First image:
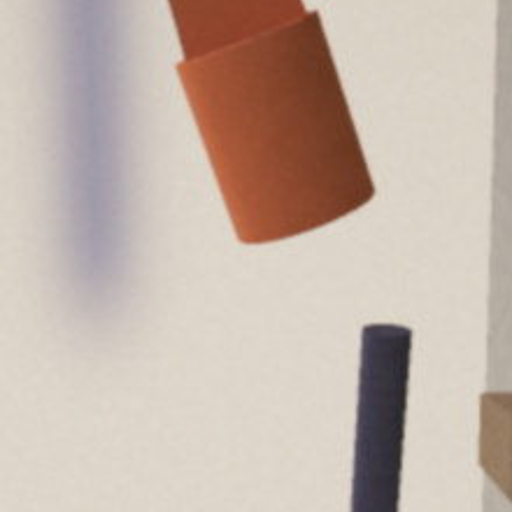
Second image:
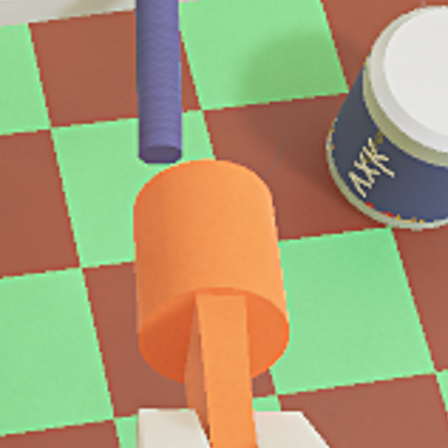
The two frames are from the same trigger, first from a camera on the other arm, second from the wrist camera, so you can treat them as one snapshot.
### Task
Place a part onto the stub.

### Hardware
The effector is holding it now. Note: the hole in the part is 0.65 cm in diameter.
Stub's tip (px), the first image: (387, 329)
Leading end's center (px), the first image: (306, 216)
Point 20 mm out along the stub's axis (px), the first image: (399, 157)
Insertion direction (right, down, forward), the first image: [-0.02, 0.94, 0.34]
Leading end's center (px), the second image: (202, 209)
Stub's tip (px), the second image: (160, 155)
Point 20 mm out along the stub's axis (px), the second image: (164, 294)
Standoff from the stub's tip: 13 mm
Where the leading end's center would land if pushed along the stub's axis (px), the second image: (198, 120)
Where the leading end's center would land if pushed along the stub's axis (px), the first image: (301, 320)
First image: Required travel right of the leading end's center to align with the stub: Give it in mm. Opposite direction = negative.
10
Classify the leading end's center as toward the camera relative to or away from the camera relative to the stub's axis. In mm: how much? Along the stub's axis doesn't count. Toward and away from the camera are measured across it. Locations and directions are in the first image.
3 mm away
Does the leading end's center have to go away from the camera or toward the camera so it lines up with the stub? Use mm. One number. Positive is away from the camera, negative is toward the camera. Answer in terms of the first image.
-3
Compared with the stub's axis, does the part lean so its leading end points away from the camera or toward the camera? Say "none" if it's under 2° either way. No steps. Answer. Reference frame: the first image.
Away
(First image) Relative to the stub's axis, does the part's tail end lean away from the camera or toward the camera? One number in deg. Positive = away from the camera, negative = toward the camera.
-3
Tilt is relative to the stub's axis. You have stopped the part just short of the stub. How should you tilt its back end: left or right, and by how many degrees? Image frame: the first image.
Right, 21°
